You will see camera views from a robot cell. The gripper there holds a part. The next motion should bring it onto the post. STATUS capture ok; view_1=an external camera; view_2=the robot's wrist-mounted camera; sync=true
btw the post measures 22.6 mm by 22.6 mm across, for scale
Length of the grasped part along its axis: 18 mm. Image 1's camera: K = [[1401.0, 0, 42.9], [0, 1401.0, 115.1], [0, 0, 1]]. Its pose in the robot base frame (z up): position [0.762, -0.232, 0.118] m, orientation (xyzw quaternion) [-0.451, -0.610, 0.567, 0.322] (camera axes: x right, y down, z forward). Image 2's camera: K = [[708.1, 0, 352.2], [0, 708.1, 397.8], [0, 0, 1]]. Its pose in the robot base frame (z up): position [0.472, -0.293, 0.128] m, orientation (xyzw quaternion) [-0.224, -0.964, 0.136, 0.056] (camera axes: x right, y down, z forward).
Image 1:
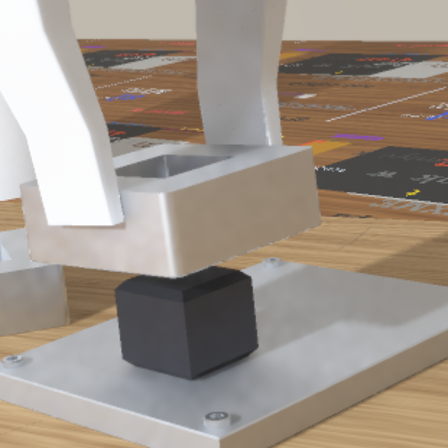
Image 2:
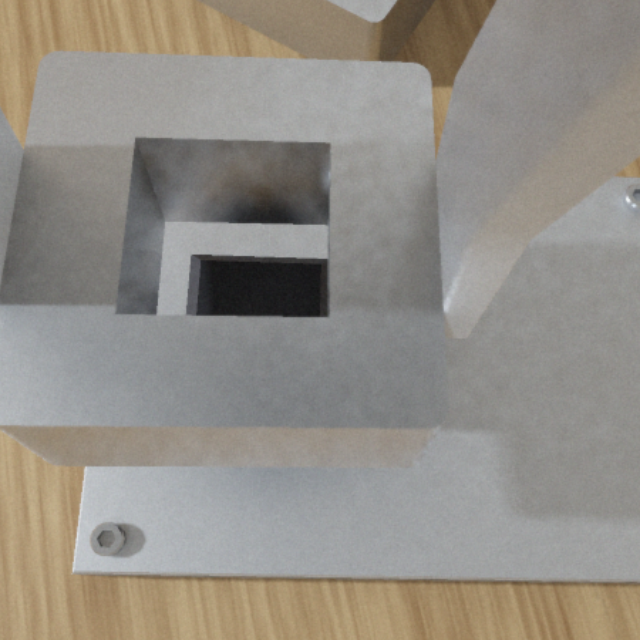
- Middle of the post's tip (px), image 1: [181, 274]
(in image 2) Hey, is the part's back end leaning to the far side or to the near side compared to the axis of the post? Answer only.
Far side
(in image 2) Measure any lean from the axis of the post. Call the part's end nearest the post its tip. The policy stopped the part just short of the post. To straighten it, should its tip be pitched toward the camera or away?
Its tip should be pitched away from the camera.
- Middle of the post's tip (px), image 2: [258, 317]
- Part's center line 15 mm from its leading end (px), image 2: [231, 238]
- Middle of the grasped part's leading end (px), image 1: [174, 242]
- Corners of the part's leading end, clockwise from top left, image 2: [85, 145], [412, 154], [425, 468], [40, 466]
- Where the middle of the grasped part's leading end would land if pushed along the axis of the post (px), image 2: [249, 318]
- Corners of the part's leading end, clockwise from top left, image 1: [26, 261], [172, 212], [326, 223], [177, 279]
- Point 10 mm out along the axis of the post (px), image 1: [177, 233]
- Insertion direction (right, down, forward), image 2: [-0.05, 0.29, 0.96]
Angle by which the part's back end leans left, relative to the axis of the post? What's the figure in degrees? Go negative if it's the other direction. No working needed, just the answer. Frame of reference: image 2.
-1
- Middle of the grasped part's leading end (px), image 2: [243, 295]
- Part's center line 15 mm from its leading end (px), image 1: [166, 179]
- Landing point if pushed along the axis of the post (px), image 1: [178, 276]
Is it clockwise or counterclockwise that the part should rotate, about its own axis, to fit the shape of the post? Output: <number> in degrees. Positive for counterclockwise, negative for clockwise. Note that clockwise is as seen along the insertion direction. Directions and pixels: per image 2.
-1
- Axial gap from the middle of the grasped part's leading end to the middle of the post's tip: 8.2 mm
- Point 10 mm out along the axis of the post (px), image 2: [252, 288]
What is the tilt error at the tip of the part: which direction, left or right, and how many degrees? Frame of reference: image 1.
Right, 2°
